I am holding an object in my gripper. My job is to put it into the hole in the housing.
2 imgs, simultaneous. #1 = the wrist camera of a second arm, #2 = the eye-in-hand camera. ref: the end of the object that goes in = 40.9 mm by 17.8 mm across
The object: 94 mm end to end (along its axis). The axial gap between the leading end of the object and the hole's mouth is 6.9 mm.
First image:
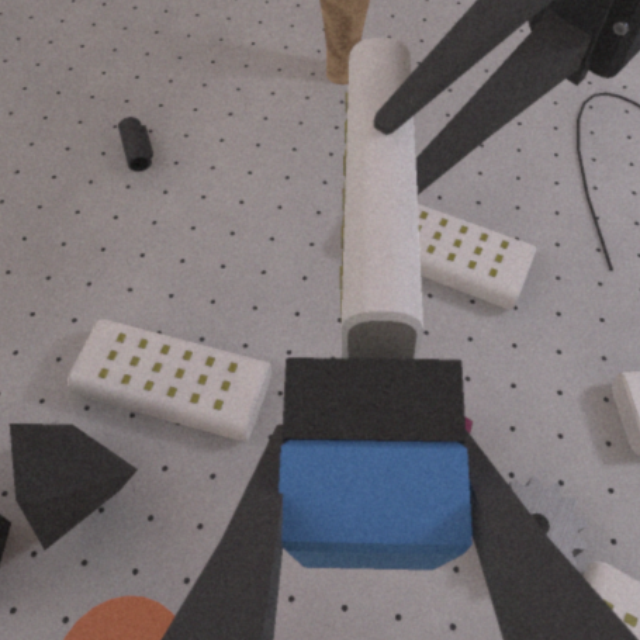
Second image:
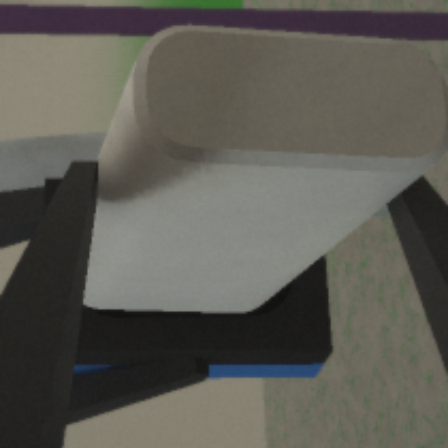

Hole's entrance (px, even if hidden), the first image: (370, 396)
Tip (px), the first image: (380, 364)
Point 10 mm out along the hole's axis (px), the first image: (370, 355)
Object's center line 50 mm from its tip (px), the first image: (379, 199)
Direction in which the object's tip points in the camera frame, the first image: [-0.03, 0.81, -0.59]
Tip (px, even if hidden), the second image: (168, 264)
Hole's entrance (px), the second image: (183, 260)
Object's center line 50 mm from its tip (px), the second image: (223, 192)
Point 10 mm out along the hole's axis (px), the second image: (182, 248)
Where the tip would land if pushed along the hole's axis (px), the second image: (169, 272)
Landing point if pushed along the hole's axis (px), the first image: (380, 393)
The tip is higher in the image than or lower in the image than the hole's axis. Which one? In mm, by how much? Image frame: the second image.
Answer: Lower, 2.2 mm
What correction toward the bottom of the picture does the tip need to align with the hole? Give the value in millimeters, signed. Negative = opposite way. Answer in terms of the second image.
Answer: -2.2
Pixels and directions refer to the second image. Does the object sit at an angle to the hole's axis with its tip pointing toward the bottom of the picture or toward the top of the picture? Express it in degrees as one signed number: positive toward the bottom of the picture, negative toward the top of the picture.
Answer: 0
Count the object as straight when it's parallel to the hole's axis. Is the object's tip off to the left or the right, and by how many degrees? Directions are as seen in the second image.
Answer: The left, 11°
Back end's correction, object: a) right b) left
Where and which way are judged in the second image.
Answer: b
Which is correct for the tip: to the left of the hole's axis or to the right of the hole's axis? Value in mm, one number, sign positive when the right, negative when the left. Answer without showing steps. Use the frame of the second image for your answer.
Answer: -2.8
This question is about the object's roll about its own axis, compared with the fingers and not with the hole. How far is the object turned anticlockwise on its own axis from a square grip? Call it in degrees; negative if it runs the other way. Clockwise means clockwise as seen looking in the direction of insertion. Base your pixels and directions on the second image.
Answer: 0
